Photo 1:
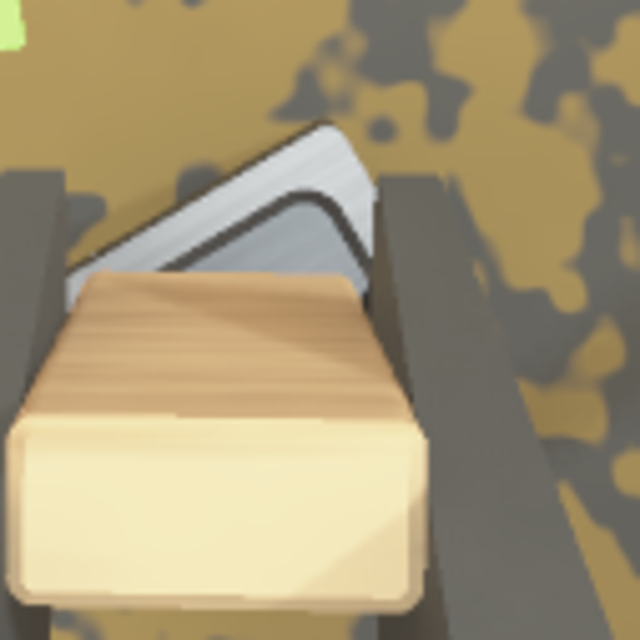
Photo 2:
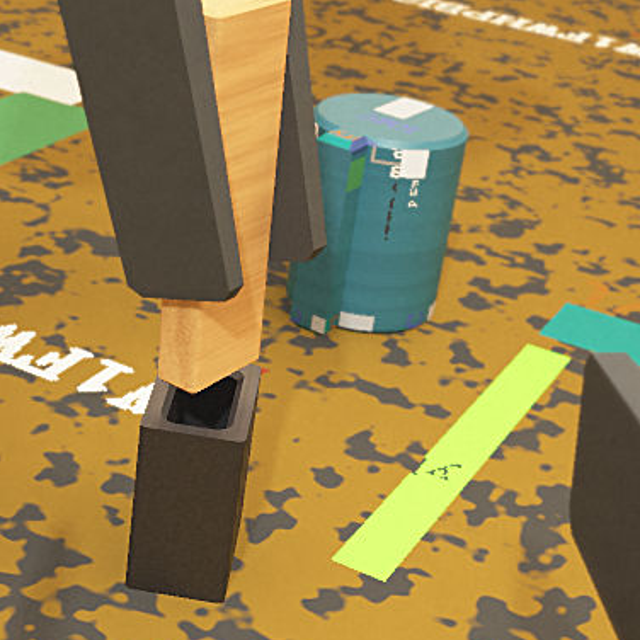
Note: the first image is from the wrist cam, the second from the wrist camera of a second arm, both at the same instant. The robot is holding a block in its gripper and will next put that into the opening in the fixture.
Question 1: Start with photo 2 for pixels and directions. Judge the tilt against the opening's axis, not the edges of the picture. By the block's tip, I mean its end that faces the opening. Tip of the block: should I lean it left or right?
Left.
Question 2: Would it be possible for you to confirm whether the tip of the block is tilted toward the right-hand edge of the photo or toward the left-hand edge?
It is tilted toward the right-hand edge.
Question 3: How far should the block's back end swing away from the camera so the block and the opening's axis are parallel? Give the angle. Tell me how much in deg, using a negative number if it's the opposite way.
1
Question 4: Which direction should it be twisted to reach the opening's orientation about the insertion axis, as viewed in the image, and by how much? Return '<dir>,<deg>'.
counterclockwise,32
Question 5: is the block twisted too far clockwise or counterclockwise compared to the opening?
clockwise
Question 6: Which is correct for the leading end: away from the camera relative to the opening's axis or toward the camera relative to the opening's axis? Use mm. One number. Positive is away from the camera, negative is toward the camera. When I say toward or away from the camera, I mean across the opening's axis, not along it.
0
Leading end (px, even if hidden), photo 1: (218, 333)
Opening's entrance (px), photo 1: (228, 328)
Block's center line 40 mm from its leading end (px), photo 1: (216, 467)
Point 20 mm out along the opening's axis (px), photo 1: (216, 370)
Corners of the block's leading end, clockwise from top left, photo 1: (95, 281), (342, 284), (340, 385), (94, 381)
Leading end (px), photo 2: (208, 370)
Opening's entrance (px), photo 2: (203, 394)
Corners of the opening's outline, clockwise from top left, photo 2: (183, 363), (239, 372), (225, 428), (165, 418)
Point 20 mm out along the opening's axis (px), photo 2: (219, 257)
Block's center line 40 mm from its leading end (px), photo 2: (230, 76)
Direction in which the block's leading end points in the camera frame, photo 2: [-0.05, 0.88, 0.47]
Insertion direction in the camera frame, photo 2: [-0.09, 0.88, 0.46]
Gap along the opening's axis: 4 mm
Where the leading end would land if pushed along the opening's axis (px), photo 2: (206, 393)
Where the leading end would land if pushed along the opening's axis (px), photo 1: (220, 326)
